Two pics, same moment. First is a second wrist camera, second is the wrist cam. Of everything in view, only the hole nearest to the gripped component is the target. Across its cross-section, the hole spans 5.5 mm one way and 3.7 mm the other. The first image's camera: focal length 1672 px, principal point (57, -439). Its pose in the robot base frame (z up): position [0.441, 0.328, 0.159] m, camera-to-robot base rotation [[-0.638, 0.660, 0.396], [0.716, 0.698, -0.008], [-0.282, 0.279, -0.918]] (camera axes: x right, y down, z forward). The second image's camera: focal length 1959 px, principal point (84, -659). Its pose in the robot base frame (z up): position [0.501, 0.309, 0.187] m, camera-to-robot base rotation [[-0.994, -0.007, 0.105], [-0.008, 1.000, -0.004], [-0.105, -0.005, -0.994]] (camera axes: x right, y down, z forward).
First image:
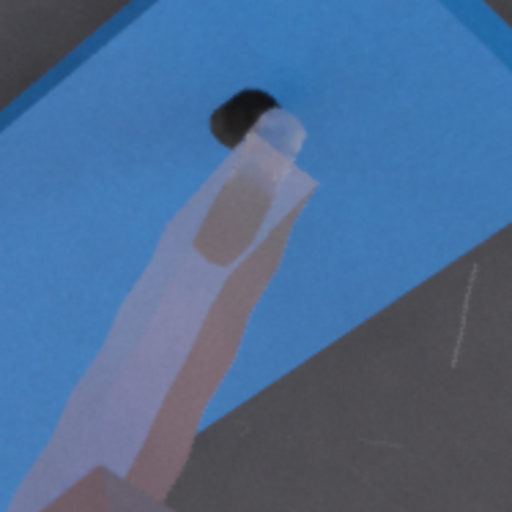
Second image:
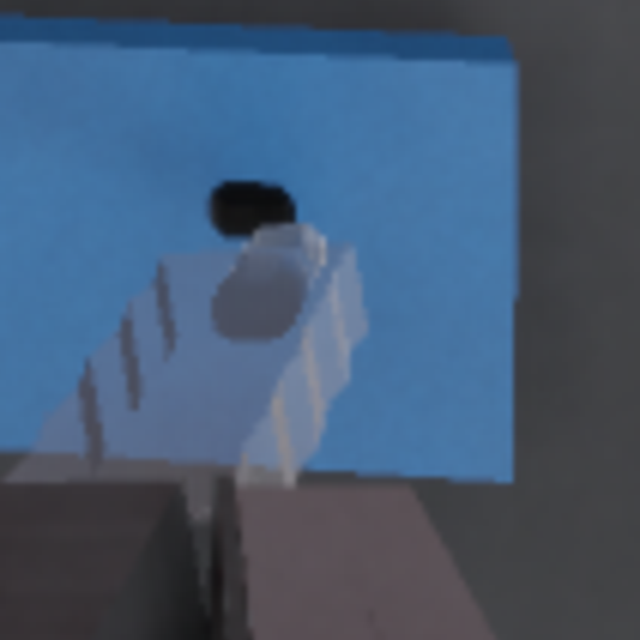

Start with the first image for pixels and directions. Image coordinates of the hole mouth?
(245, 119)
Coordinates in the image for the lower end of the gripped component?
(276, 133)
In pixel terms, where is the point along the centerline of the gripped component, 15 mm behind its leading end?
(188, 302)
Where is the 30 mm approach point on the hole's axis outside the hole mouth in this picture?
(140, 463)
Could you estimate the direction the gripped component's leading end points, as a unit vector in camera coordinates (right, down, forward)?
[0.45, -0.38, 0.81]
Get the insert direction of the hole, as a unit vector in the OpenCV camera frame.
[0.28, -0.28, 0.92]
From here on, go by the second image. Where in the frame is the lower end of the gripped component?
(288, 248)
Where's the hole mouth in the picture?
(251, 211)
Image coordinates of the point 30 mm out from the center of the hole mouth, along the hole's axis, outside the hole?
(239, 484)
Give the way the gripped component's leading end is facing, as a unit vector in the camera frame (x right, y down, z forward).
[0.32, 0.06, 0.95]
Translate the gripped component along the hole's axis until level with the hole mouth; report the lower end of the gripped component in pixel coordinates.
(288, 231)
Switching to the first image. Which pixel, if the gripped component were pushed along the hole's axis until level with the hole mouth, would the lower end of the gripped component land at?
(282, 113)
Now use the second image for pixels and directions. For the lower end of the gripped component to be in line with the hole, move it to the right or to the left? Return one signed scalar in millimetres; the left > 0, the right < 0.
2
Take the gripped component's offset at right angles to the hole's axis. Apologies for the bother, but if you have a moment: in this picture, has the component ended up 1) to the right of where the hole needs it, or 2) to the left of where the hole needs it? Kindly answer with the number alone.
1
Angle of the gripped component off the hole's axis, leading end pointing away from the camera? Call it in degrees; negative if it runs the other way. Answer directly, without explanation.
3
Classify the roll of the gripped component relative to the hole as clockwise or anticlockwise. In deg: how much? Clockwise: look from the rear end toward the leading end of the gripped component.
12 degrees anticlockwise
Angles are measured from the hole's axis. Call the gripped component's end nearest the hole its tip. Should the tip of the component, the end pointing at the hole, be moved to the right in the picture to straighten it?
No
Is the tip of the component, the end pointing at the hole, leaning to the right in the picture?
Yes
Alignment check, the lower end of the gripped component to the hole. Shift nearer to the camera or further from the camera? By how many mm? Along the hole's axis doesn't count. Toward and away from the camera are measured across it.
1 mm nearer
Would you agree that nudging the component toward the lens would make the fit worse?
No
